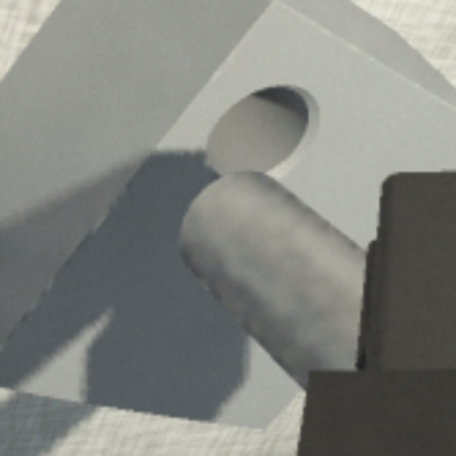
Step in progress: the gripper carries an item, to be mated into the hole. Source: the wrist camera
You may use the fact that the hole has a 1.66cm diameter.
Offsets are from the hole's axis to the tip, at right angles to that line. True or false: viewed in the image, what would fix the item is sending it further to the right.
True
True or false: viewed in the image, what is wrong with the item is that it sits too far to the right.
False
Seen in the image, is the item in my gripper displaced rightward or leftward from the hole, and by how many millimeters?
Leftward, 10 mm
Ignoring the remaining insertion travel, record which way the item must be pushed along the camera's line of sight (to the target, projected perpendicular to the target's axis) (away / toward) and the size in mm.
Away, 6 mm
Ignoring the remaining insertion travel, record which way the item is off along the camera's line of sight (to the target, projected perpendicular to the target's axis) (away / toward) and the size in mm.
Toward, 6 mm
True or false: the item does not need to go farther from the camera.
False
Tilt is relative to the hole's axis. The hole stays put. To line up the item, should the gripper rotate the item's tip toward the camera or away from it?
Rotate the tip 14° toward the camera.
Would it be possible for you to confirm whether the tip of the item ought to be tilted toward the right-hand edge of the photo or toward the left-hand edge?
It ought to be tilted toward the right-hand edge.
